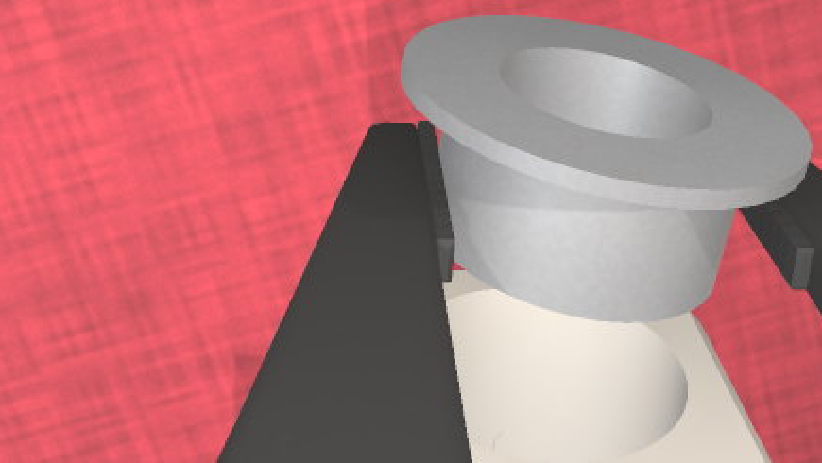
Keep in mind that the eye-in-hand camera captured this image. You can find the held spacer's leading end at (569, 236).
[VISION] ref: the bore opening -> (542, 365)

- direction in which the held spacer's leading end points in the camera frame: [-0.18, 0.95, 0.27]
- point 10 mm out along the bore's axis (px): (550, 286)
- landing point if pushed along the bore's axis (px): (555, 365)
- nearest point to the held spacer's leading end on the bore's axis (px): (555, 236)
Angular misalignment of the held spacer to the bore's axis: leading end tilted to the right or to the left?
left
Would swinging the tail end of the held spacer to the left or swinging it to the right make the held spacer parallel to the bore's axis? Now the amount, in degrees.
left, 6°
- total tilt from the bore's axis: 7°
